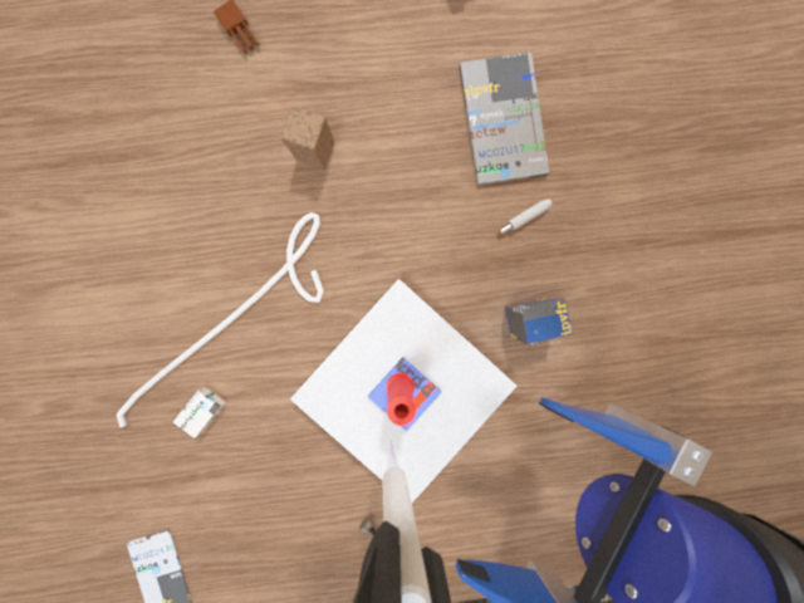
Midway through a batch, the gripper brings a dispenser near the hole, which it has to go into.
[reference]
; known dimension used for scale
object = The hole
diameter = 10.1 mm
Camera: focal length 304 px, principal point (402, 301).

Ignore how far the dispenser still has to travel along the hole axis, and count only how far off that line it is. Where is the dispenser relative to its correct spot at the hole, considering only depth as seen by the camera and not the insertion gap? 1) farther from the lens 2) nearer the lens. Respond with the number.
1
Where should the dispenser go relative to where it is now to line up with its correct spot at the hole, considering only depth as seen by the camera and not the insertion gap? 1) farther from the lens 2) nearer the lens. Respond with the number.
2
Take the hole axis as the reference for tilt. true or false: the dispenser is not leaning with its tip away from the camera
false
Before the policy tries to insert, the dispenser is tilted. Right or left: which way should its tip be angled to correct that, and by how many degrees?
Right, 3 degrees
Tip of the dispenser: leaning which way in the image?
Left
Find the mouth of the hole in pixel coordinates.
(401, 411)
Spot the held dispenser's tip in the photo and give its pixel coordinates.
(390, 440)
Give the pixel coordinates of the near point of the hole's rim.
(401, 403)
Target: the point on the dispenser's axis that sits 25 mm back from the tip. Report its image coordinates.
(392, 457)
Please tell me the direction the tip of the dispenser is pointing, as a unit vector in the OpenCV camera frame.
[-0.08, 0.09, 0.99]
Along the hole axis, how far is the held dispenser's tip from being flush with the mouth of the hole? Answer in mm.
11 mm
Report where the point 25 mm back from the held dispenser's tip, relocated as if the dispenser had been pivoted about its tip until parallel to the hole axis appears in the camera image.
(389, 462)
